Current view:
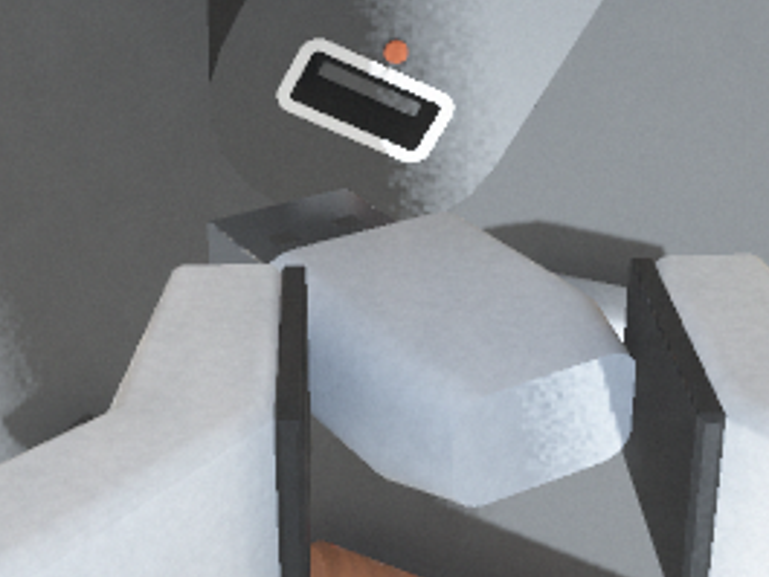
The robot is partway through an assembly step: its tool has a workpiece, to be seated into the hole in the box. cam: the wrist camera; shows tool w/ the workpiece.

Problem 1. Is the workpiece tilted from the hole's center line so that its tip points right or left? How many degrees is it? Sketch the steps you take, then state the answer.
Tip at [278, 230]
30 mm back along its center line: [515, 405]
If it were straight, that would be at [301, 491]
The difference has a component of 224.9 px right
At about 16.52 px/mm, that's 224.9 / 16.52 = 13.6 mm
Its rear end leans asin(13.6 / 30) = 27° that way, so its tip points left
=> left, 27°
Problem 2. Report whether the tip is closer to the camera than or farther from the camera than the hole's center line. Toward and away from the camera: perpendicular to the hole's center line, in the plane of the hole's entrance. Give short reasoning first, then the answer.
Tip at [278, 230], hole at [366, 102]
Gap along the axis ≈ 20.9 mm
Pushed straight in, it lands at [266, 103]
Its miss has a component of 12.8 px closer to the camera
Scale that way ≈ 10.36 px/mm
Offset = 12.8 / 10.36 = 1.2 mm
=> closer
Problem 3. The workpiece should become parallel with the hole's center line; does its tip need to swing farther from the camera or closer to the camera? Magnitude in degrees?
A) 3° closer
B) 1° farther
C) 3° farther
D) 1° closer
A
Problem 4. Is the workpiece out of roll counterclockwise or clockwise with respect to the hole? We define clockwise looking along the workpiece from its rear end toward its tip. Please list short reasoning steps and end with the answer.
Across its tip, its midline runs from [277, 202] to [278, 257]
Matched to the hole, that would run from [289, 202] to [267, 257]
So it's rolled about 26° counterclockwise
=> counterclockwise
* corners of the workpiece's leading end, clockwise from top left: [205, 220], [346, 186], [346, 239], [208, 275]
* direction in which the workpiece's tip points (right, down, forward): [-0.51, -0.40, 0.76]
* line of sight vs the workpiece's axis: 37°
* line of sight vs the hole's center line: 28°
